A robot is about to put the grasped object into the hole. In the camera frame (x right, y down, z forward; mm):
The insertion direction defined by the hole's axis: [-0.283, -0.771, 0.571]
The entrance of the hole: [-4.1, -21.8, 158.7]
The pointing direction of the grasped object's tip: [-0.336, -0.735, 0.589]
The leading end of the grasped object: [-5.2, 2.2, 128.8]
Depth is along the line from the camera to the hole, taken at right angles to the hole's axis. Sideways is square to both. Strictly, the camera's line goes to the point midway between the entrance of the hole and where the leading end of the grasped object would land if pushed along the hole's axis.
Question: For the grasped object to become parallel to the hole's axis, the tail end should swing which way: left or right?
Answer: Left

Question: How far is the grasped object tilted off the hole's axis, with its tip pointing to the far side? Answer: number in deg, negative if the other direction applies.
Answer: +1

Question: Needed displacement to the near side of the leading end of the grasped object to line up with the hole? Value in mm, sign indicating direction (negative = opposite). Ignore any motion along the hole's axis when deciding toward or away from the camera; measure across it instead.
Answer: -11.8

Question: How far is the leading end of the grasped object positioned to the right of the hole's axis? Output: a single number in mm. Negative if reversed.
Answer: -9.4
